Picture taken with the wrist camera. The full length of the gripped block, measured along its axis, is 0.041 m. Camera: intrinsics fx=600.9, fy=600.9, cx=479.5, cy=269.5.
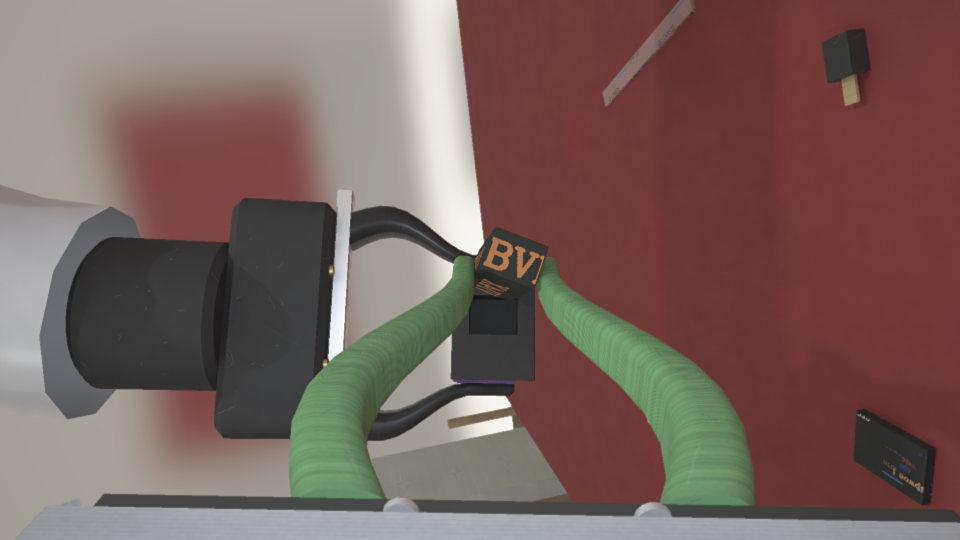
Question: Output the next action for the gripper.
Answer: Swing the gripped block's rear end 8° left, pivoting on its leading end. Twist it 19° counterclockwise, as seen from its rear end. Move the gripped block 14 mm down in the image. Then guide it straight in.

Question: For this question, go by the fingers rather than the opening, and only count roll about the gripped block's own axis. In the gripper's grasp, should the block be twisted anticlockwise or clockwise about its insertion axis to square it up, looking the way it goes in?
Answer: Anticlockwise

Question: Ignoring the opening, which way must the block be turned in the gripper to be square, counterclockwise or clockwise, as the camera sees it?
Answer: It must be turned counterclockwise in the gripper.

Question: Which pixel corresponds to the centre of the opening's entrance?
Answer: (493, 314)

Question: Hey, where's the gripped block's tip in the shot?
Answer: (494, 275)

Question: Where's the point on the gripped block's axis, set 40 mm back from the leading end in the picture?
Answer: (514, 258)

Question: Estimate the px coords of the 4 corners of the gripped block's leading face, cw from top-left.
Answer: (478, 250), (522, 266), (510, 301), (465, 284)

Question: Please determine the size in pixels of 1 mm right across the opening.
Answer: 2.7

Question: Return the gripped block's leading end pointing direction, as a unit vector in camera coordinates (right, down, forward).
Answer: [-0.13, 0.14, 0.98]

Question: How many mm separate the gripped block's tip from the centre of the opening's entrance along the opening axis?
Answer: Can't tell exactly when looking along the axis: about 0 to 15 mm. A look from the side would settle it.

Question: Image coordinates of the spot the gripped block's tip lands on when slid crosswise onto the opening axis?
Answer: (493, 313)

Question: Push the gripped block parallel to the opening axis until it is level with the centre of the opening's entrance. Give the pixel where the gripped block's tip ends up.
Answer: (494, 278)
